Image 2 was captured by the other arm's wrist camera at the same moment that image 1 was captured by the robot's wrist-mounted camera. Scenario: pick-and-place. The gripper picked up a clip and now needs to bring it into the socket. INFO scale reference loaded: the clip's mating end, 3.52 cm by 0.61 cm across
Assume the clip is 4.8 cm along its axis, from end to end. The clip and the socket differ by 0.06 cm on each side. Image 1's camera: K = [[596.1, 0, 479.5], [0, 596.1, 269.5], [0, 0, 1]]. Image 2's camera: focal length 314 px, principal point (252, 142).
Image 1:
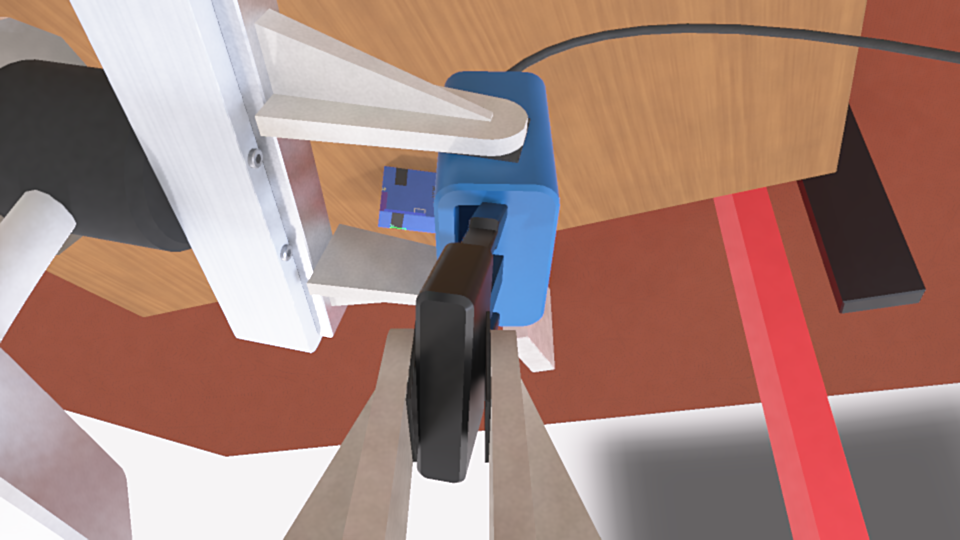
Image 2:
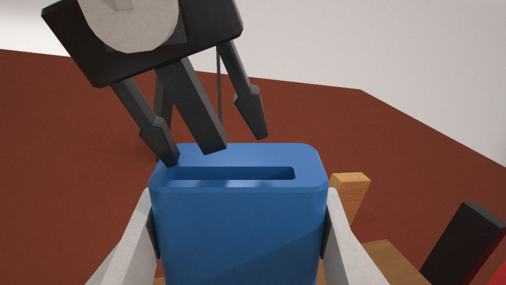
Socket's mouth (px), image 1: (469, 260)
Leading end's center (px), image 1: (490, 266)
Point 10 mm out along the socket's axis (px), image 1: (468, 291)
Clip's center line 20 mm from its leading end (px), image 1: (474, 310)
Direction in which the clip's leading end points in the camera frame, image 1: [0.18, -0.46, 0.87]
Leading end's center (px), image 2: (216, 146)
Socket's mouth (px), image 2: (231, 172)
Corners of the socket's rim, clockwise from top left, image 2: (171, 166), (293, 166), (296, 179), (165, 179)
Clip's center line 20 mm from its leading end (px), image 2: (185, 89)
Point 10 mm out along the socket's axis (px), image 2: (230, 141)
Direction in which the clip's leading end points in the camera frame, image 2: [0.34, 0.75, 0.57]
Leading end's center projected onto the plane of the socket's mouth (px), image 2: (217, 164)
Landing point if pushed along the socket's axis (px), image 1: (490, 248)
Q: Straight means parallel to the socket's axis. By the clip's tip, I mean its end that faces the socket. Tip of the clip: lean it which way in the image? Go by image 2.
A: Left
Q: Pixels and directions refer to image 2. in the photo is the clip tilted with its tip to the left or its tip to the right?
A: right
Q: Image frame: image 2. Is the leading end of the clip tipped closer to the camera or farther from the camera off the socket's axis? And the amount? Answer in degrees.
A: 9° farther
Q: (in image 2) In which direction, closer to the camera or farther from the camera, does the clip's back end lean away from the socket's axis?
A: Closer
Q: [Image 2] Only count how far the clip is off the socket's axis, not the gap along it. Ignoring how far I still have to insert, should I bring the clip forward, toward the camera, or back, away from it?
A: I should bring it forward.
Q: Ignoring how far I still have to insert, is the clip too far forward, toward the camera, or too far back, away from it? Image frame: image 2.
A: It's too far back.
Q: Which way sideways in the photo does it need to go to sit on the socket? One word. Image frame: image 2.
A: right
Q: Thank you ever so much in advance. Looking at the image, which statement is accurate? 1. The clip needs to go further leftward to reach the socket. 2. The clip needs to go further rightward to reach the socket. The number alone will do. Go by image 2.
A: 2
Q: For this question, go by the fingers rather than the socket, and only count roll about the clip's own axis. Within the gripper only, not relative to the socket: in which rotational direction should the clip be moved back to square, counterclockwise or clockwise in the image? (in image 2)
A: Counterclockwise
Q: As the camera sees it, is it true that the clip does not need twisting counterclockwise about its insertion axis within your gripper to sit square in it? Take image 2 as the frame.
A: No
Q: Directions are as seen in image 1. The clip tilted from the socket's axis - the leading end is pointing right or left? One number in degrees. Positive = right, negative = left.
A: 10
